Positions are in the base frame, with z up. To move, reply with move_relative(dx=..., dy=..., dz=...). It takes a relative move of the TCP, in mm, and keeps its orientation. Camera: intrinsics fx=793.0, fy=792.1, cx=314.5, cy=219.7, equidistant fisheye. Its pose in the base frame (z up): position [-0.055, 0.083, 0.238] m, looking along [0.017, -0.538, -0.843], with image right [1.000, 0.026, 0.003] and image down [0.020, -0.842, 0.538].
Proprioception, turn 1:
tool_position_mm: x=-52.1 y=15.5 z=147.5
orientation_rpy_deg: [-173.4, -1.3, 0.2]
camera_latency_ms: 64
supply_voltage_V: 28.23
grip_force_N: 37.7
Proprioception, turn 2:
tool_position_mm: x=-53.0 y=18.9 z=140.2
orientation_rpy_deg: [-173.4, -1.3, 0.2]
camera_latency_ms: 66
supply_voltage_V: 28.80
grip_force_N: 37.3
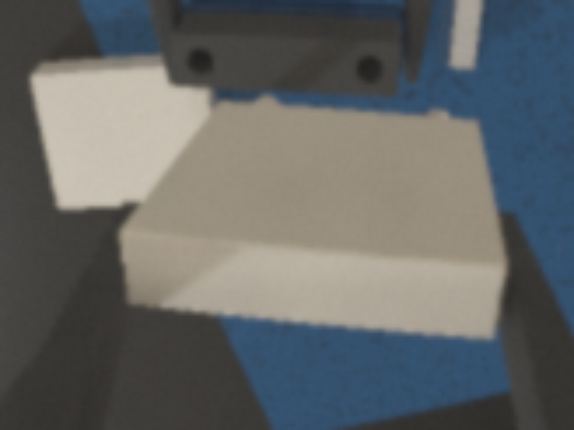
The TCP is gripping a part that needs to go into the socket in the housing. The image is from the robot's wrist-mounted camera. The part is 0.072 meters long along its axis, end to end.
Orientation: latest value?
[-173.4, -1.3, 0.2]

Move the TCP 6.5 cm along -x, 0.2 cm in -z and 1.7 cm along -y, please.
move_relative(dx=-65.0, dy=-17.0, dz=-2.0)
